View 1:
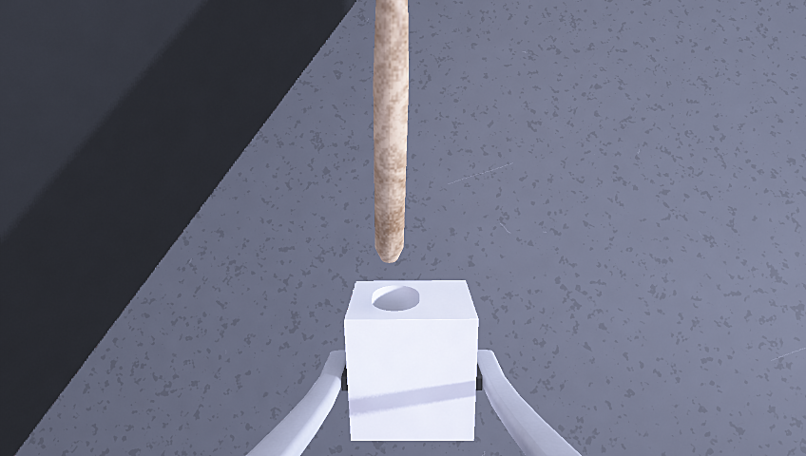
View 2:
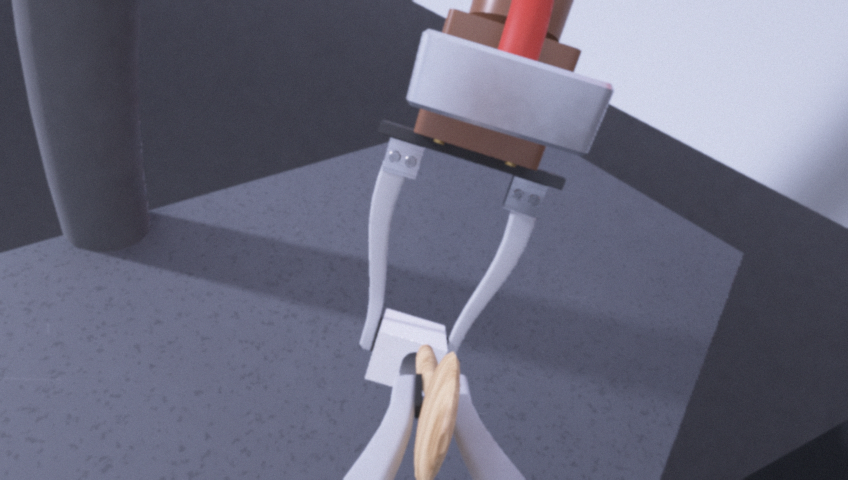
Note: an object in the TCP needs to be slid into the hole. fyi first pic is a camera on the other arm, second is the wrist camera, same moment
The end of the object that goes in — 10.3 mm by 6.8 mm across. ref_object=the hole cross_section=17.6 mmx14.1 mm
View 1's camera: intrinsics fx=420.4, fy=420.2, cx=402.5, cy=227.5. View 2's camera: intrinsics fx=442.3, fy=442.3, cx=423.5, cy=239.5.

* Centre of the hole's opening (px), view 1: (395, 297)
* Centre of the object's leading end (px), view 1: (389, 255)
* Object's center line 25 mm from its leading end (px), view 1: (390, 160)
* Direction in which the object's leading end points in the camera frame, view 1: [-0.03, 0.86, 0.51]
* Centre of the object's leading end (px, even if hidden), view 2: (424, 354)
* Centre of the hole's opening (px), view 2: (414, 368)
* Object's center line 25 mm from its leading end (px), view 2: (426, 362)
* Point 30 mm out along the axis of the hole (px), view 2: (411, 397)
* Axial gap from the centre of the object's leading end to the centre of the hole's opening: 18.8 mm
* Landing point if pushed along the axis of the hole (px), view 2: (424, 339)
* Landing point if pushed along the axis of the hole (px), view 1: (391, 324)
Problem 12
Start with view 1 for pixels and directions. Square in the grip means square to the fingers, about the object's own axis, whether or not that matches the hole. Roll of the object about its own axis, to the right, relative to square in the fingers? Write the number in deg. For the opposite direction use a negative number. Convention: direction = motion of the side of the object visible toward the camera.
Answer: -19
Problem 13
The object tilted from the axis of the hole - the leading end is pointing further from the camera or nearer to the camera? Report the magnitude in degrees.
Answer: 15° further
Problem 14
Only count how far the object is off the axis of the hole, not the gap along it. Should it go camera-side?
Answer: No.
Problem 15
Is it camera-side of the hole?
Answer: Yes.
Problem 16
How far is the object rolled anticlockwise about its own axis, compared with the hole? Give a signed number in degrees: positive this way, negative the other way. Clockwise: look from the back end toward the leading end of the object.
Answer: 0
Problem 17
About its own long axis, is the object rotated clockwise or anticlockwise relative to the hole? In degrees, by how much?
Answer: 0°
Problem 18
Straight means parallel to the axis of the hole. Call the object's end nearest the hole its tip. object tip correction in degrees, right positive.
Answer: 2
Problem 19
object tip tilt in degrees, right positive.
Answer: -2
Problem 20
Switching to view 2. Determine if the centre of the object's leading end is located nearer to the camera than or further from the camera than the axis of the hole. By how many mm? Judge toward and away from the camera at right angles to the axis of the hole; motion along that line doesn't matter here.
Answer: 15.4 mm nearer
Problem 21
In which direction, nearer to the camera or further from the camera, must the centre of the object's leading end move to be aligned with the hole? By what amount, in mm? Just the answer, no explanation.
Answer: 15.4 mm further
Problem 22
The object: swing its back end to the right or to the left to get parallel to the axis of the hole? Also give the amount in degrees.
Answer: 1° left
